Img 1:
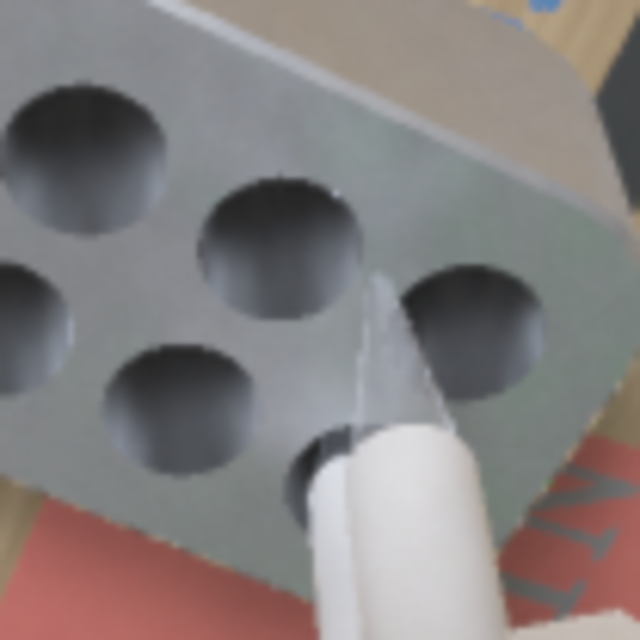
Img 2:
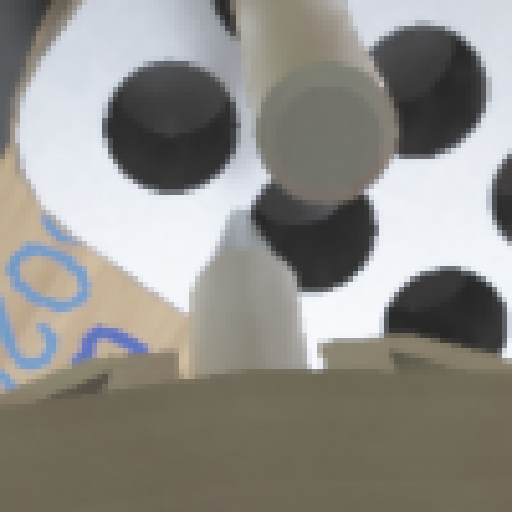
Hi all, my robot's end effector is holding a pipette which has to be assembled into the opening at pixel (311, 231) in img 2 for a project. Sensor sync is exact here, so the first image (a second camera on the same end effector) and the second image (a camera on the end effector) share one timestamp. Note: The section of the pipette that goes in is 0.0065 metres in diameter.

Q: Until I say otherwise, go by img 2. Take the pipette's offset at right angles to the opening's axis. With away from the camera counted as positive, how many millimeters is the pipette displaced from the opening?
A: -3.0 mm

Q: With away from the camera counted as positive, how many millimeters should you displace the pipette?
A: 3.0 mm
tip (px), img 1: [379, 281]
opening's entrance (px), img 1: [280, 250]
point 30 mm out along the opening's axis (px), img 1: [301, 541]
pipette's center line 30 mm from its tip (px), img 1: [426, 581]
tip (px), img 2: [238, 214]
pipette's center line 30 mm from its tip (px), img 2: [248, 345]
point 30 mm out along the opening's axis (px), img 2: [342, 362]
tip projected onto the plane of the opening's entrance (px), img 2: [237, 207]
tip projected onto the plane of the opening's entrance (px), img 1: [376, 263]

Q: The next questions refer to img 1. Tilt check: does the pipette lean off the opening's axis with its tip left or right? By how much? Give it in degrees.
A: left, 1°
